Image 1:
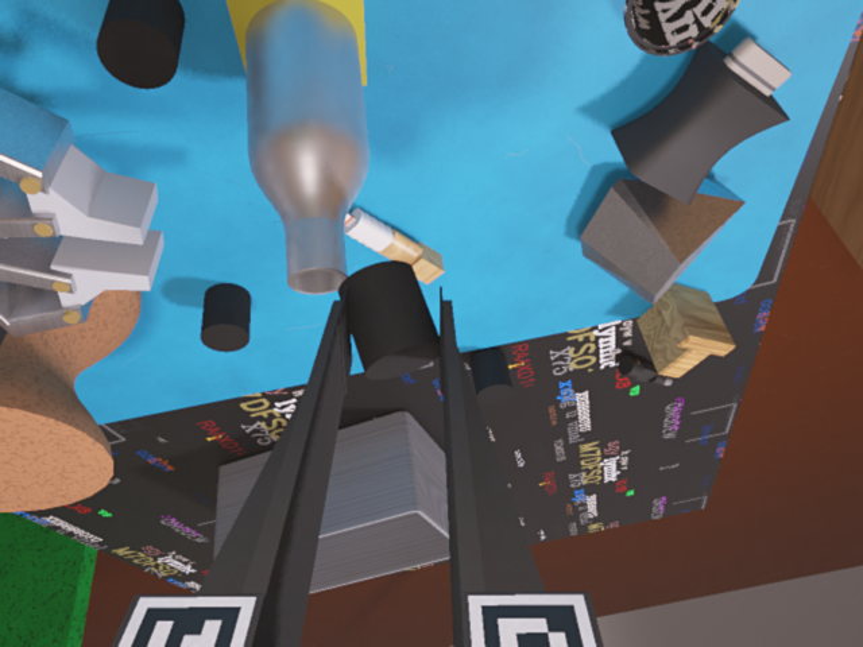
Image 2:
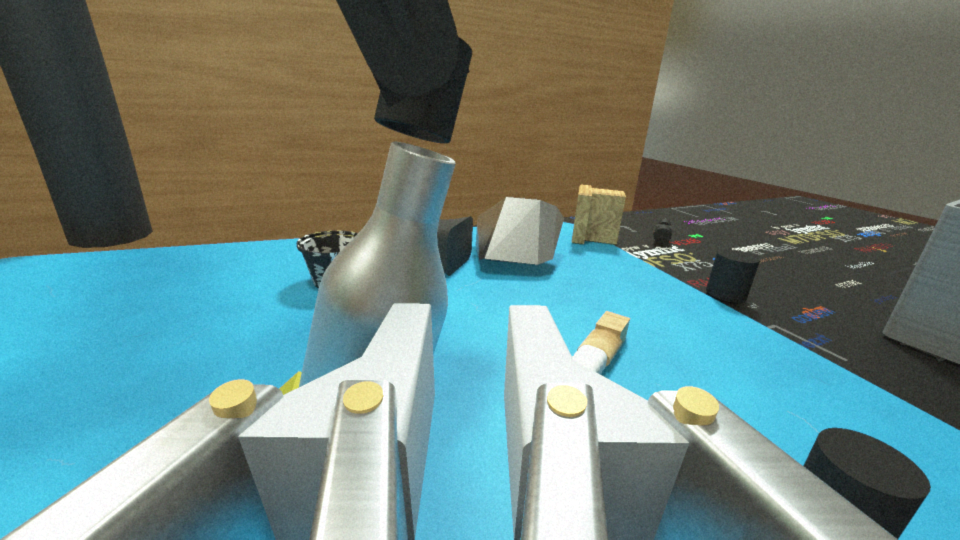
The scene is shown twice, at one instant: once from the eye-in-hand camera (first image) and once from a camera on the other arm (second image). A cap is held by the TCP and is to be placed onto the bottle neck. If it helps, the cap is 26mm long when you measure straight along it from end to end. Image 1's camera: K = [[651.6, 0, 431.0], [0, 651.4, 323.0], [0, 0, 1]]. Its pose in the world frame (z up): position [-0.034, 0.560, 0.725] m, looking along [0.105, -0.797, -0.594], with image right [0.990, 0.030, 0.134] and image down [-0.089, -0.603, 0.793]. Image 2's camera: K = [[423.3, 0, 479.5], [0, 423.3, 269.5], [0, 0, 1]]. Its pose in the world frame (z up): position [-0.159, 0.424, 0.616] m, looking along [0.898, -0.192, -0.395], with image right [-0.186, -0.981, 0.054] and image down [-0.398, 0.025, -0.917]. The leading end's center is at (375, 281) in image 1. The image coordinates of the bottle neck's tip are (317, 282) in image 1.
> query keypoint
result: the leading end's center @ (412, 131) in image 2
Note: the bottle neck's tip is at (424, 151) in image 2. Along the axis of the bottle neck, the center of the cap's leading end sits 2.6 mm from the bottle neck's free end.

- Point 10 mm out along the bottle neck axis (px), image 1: (319, 314)
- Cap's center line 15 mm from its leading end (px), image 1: (392, 327)
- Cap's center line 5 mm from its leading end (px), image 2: (416, 114)
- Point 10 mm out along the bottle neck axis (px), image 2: (434, 112)
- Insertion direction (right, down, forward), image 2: [-0.30, 0.89, 0.33]
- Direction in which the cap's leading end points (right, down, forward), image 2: [-0.26, 0.96, 0.13]
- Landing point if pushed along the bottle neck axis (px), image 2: (410, 140)
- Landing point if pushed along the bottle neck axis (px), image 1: (374, 273)
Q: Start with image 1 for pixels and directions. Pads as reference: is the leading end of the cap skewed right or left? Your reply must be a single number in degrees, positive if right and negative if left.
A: -19
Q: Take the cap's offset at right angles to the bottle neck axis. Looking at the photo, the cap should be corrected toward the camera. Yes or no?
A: No
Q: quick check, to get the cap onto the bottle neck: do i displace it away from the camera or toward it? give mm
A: away from the camera, 3.3 mm
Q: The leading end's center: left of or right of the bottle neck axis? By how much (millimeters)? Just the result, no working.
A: 16.4 mm right
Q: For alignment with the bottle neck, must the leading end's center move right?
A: No
